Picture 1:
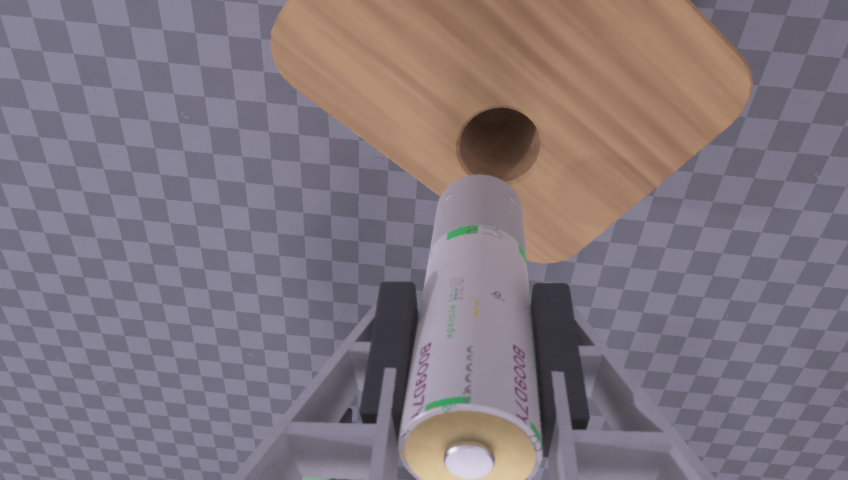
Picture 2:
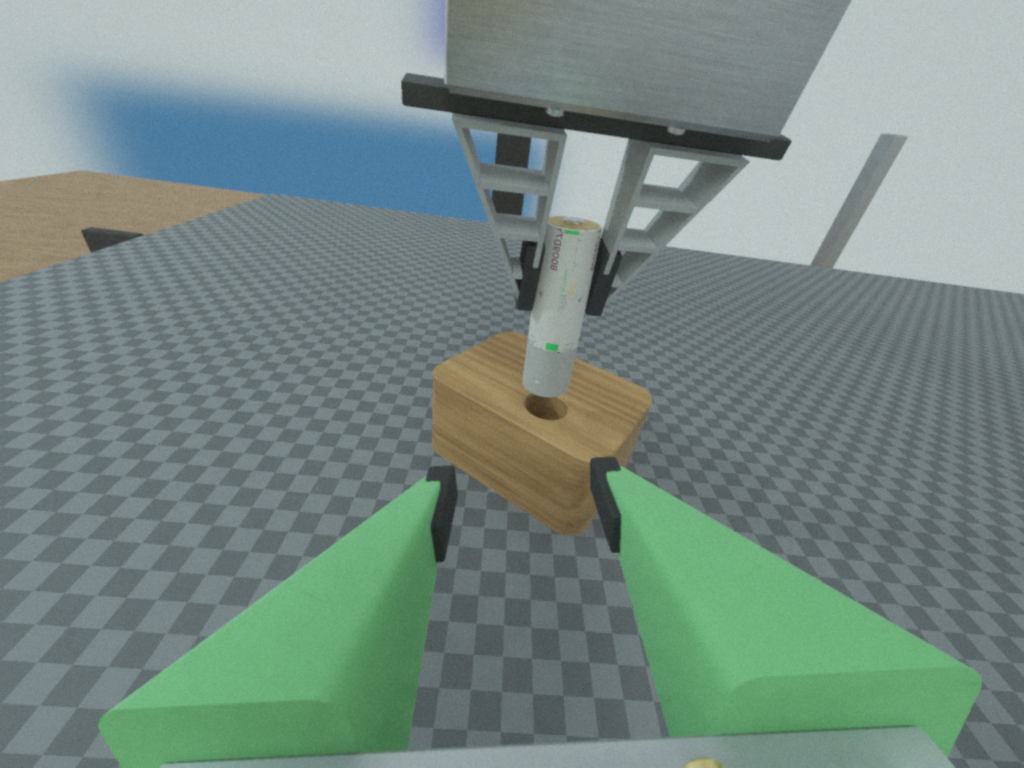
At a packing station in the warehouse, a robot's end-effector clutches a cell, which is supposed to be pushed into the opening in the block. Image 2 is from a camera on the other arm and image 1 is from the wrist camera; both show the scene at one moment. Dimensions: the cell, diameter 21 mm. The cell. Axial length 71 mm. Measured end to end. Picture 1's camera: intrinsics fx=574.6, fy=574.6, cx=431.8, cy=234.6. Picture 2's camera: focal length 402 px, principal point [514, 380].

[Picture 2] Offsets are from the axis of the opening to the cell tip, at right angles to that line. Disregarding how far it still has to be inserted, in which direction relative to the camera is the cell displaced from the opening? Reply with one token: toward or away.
toward
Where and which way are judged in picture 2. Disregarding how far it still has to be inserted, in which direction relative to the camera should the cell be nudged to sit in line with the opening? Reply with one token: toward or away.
away
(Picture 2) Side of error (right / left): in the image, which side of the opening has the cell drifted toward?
Left
